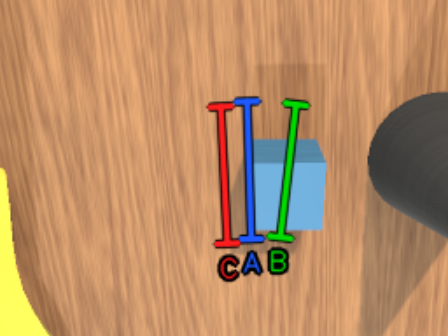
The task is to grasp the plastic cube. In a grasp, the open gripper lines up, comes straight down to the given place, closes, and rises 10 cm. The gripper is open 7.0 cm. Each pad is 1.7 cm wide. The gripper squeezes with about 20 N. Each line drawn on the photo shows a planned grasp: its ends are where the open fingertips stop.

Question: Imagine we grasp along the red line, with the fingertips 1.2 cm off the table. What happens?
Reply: The fingers miss it, and close on air.
